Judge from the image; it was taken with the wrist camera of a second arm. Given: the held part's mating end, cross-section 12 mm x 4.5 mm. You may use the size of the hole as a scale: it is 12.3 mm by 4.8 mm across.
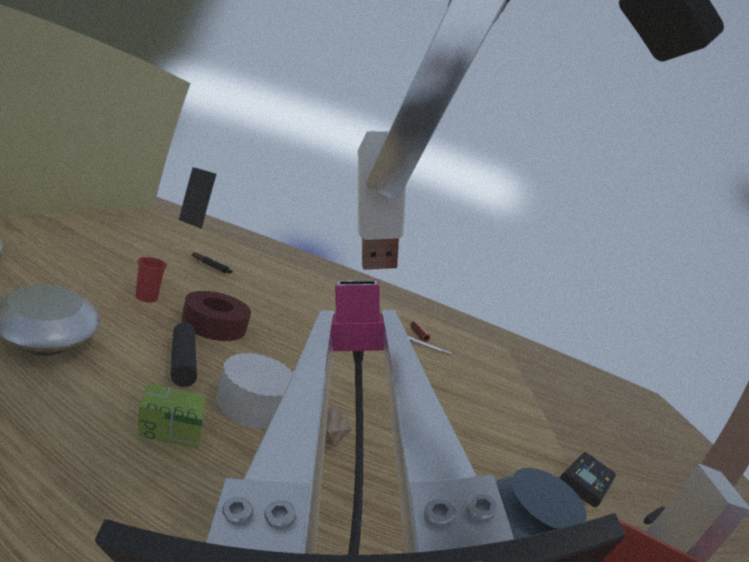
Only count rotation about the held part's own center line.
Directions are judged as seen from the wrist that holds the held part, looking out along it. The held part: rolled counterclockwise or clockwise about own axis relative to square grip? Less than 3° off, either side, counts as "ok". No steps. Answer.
counterclockwise
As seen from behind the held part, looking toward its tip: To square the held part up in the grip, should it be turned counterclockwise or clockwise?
clockwise
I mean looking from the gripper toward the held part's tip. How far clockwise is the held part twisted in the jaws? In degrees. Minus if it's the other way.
-10.7
